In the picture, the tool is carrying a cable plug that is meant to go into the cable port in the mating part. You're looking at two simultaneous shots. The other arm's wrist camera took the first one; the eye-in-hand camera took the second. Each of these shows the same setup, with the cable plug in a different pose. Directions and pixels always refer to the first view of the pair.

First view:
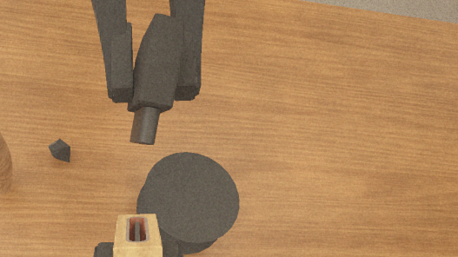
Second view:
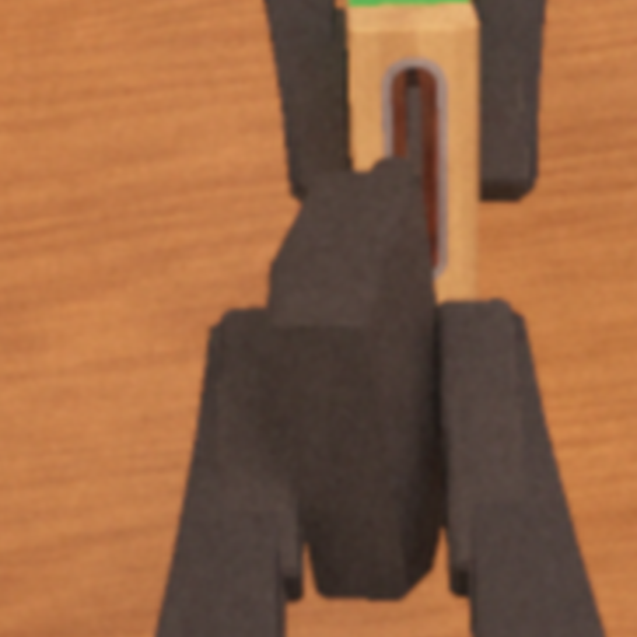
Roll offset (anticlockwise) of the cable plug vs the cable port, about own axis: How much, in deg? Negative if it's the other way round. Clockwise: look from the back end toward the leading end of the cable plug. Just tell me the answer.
6
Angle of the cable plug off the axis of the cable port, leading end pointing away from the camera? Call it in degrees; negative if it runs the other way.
-6
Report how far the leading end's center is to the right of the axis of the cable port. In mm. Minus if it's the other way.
1.8
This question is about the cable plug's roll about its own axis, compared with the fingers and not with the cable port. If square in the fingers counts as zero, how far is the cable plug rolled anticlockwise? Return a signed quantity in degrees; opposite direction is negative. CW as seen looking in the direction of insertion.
7
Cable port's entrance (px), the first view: [137, 228]

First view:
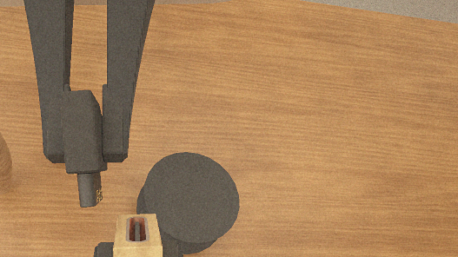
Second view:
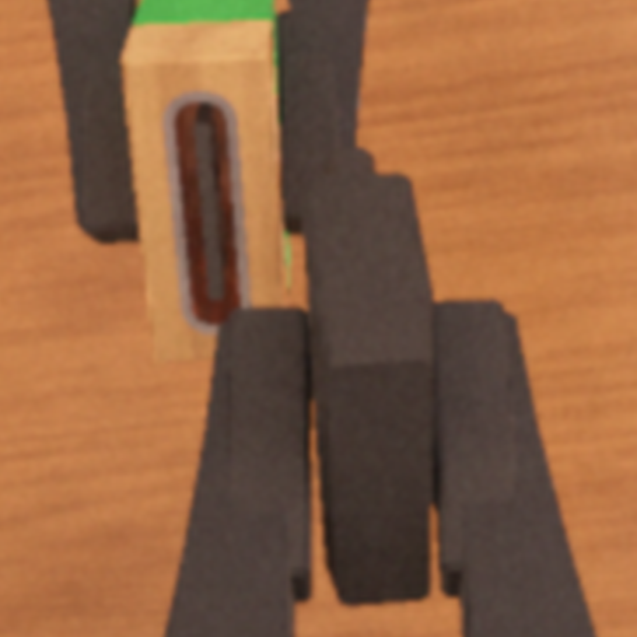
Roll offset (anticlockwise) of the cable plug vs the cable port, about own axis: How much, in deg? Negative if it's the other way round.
0
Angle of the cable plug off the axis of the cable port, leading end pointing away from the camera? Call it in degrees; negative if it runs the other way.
-9
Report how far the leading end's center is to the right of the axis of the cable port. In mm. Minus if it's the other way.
-13.5
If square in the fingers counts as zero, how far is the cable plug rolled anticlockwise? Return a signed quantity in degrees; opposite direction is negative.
0
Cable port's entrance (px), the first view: [137, 228]

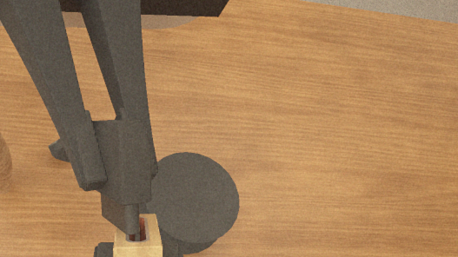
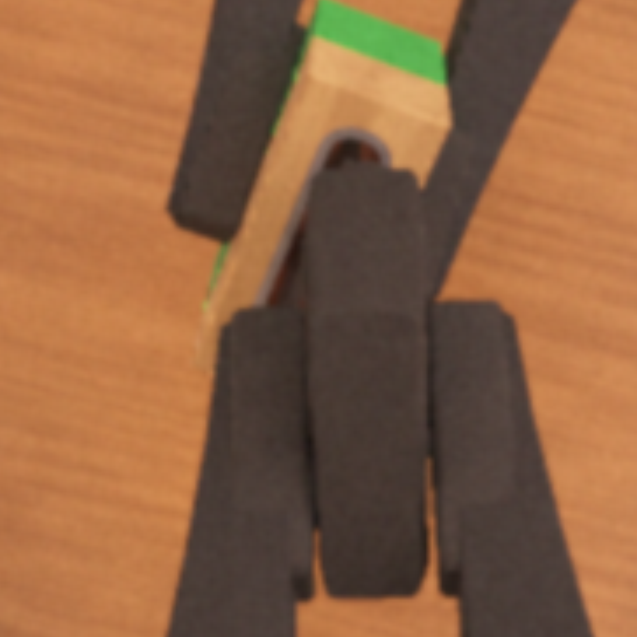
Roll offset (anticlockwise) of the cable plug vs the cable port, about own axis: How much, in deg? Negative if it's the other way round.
24
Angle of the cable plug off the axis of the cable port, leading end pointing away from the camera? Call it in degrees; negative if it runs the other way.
0
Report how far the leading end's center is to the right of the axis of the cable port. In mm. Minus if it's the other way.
-5.5
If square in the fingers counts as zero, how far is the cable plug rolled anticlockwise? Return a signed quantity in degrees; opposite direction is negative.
0
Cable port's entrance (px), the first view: [137, 228]
